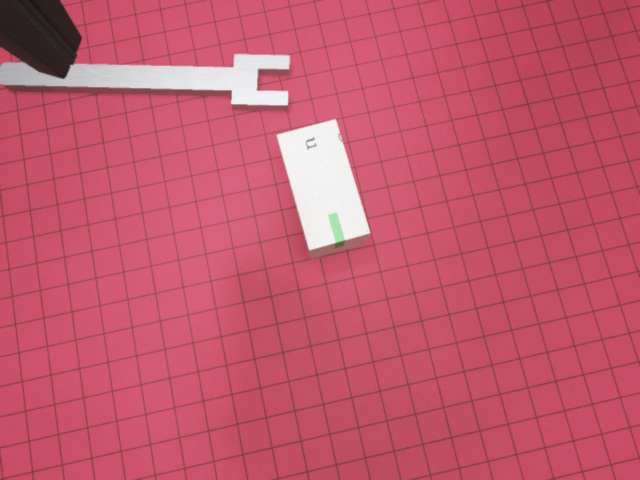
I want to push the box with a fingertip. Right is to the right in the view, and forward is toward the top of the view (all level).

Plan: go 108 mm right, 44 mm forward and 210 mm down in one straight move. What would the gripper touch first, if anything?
The box
